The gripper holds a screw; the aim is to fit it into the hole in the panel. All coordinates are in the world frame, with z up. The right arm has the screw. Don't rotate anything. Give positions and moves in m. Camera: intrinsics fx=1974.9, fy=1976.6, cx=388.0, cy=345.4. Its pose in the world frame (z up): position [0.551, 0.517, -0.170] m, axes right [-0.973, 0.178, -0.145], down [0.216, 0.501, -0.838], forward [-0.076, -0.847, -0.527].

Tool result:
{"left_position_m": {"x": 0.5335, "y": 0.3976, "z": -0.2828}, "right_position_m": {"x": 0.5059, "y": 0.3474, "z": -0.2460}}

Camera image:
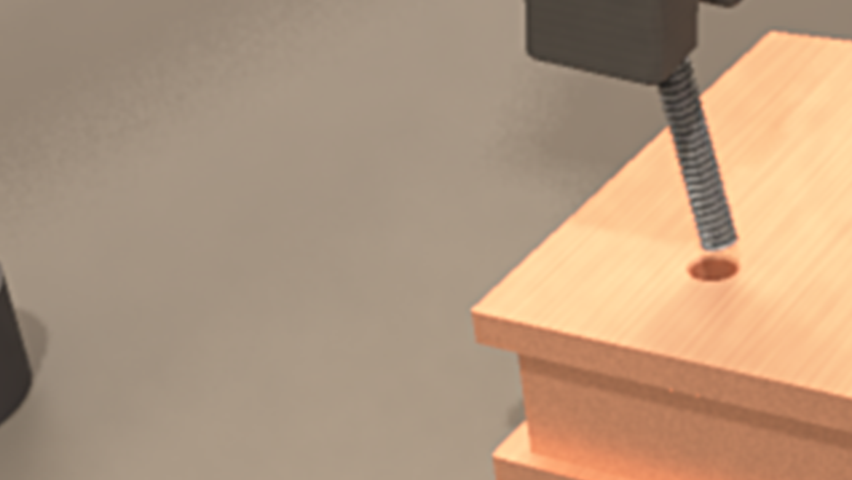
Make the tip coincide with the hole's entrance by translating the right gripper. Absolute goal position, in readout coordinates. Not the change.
{"x": 0.5066, "y": 0.3468, "z": -0.2489}

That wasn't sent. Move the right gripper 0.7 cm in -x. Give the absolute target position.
{"x": 0.4989, "y": 0.3474, "z": -0.2460}
